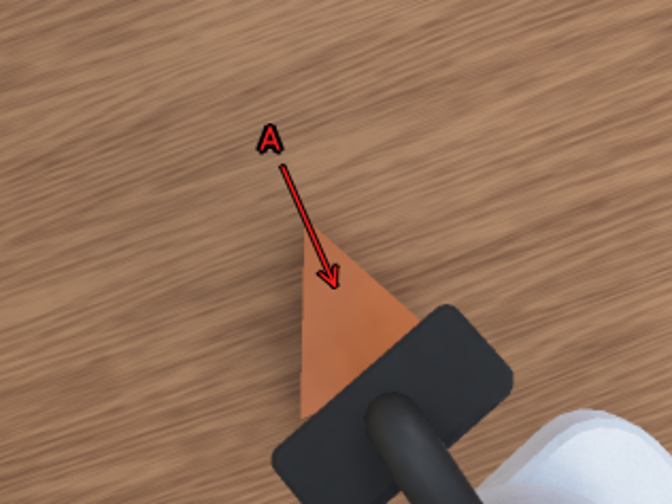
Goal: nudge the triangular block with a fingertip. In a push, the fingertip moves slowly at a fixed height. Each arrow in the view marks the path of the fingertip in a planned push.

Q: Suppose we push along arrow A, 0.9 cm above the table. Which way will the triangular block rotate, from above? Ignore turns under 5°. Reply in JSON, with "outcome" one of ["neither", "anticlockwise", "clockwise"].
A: {"outcome": "neither"}
